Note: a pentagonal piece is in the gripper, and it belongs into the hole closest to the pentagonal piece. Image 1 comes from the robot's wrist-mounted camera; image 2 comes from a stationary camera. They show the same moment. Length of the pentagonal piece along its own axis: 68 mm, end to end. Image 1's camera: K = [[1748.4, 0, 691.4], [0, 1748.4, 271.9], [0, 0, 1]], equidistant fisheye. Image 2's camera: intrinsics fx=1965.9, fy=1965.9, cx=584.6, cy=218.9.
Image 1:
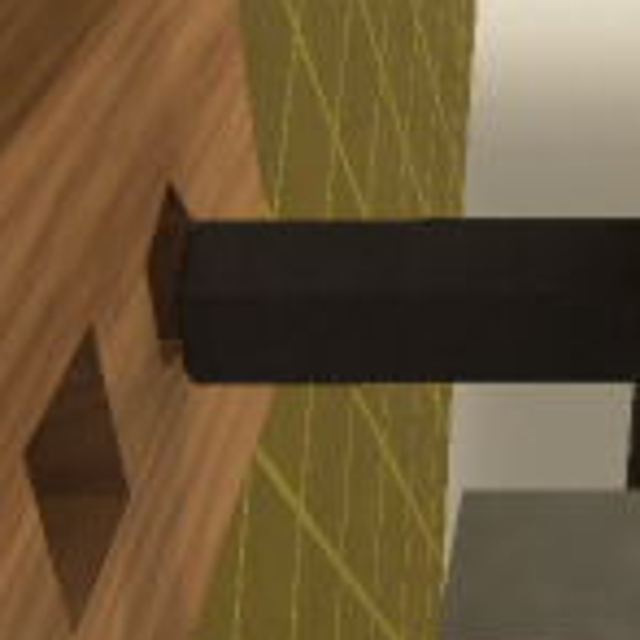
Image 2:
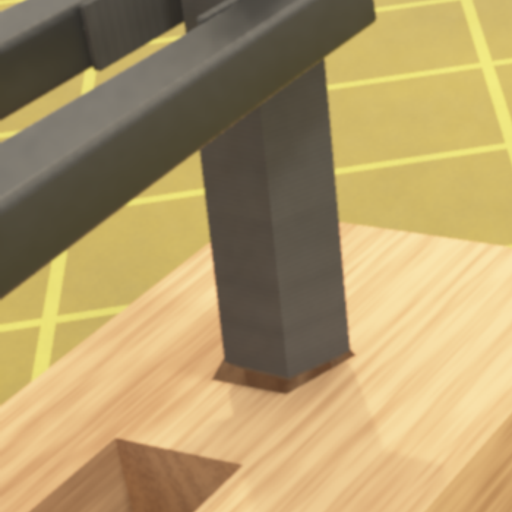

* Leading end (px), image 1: [189, 304]
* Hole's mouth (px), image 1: [174, 277]
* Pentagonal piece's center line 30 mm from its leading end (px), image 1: [512, 303]
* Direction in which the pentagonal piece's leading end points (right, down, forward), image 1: [-1.00, 0.01, -0.08]
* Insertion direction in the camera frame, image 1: [-1.00, 0.00, 0.00]
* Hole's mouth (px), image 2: [283, 355]
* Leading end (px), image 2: [288, 354]
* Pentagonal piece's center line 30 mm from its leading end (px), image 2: [264, 122]
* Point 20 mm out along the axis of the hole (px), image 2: [255, 210]
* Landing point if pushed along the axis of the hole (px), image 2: [290, 364]
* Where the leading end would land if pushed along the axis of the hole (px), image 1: [174, 304]

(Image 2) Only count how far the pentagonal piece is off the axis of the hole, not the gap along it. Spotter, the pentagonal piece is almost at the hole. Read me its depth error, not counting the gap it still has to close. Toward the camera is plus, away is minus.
+2 mm

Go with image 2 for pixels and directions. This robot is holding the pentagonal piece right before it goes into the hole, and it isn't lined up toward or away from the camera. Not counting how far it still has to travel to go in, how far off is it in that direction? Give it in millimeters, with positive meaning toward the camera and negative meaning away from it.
+2 mm

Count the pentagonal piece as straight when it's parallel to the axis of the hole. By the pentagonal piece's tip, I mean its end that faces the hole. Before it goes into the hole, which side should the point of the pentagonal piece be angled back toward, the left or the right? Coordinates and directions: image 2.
It should be angled back toward the right.

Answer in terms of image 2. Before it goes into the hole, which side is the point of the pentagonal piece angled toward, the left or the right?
It's angled toward the left.

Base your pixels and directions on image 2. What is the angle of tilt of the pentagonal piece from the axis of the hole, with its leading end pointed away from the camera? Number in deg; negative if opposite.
-2

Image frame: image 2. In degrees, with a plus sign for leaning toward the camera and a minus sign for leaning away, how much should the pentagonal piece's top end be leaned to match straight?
+2°

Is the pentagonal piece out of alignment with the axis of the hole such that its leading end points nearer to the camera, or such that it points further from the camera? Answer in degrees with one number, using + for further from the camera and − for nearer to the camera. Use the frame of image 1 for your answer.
-4
